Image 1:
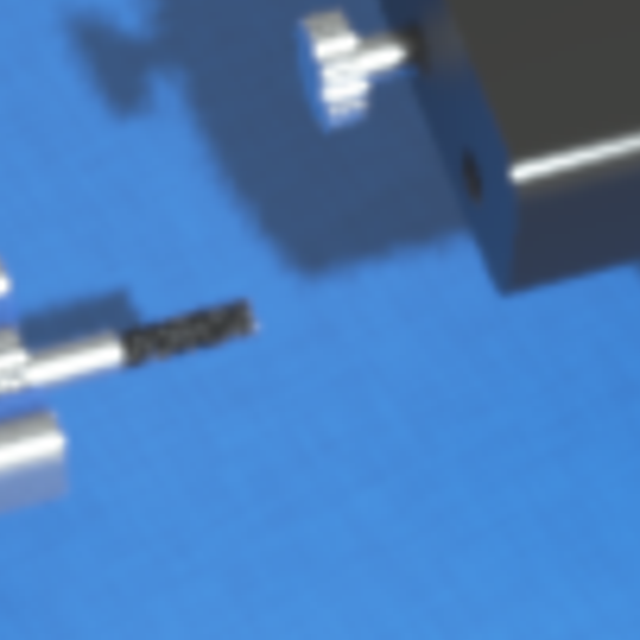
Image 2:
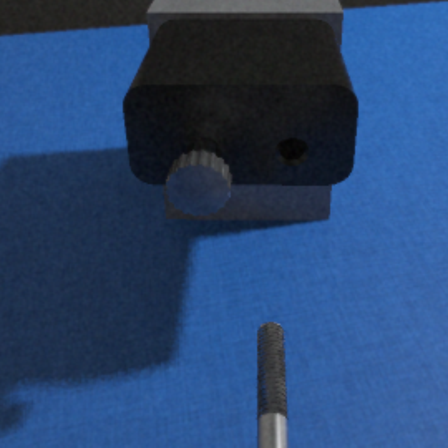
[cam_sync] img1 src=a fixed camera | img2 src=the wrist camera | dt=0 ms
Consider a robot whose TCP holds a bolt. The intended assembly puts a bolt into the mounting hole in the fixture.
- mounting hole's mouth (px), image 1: x=471, y=176
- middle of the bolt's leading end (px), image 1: x=251, y=316
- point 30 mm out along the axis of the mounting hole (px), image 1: x=250, y=233
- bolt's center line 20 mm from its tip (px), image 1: x=109, y=353
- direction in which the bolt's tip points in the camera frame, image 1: [0.96, -0.27, 0.11]
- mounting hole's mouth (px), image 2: x=292, y=151
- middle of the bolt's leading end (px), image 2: x=270, y=330
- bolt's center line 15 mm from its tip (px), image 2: x=272, y=401
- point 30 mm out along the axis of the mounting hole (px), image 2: x=300, y=242
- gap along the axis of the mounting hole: 27.9 mm
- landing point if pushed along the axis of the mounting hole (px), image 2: x=268, y=236
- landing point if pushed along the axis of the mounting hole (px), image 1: x=446, y=266
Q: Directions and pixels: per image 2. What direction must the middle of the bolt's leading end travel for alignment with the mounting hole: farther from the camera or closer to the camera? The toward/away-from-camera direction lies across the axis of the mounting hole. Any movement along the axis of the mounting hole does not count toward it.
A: closer
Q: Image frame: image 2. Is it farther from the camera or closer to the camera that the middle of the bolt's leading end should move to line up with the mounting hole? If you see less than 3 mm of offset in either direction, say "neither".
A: closer
